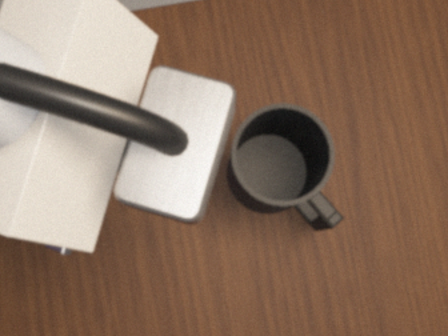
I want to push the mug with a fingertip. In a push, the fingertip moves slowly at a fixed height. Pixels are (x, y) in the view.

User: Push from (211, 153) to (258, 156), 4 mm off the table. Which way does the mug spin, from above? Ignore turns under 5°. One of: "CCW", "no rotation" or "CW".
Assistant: CW
